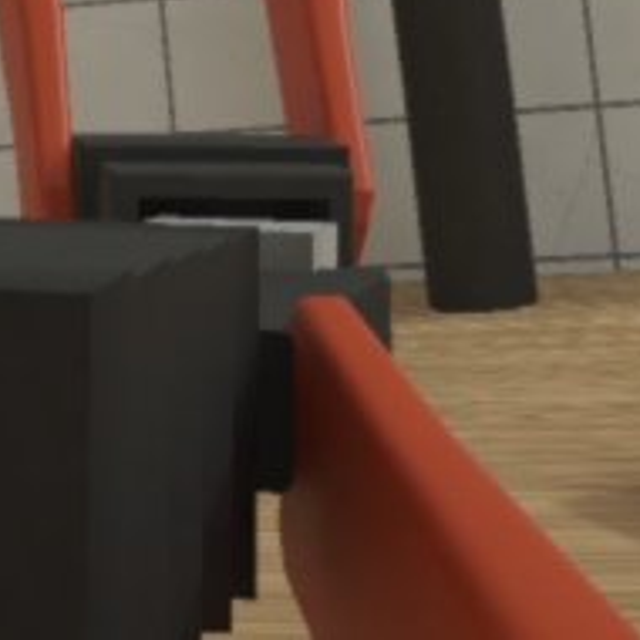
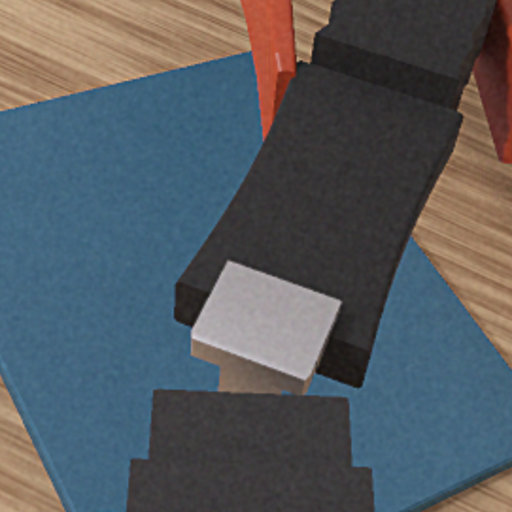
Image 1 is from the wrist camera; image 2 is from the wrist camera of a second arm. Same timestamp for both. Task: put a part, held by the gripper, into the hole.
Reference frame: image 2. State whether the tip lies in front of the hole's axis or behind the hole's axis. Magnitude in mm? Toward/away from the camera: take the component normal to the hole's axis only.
0.2 mm behind
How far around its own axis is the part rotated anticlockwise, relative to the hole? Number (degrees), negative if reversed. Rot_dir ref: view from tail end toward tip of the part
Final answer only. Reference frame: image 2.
0
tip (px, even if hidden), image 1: [249, 311]
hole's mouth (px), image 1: [233, 297]
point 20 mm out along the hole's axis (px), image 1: [284, 337]
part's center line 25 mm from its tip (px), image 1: [169, 353]
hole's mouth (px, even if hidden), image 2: [244, 439]
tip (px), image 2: [244, 389]
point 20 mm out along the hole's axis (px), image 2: [246, 281]
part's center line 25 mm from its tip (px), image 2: [323, 219]
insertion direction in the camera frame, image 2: [0.01, 0.76, -0.65]
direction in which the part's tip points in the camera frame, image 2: [-0.35, 0.71, -0.61]
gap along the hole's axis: 6.0 mm
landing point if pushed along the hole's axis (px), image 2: [243, 440]
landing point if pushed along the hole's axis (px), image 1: [235, 300]
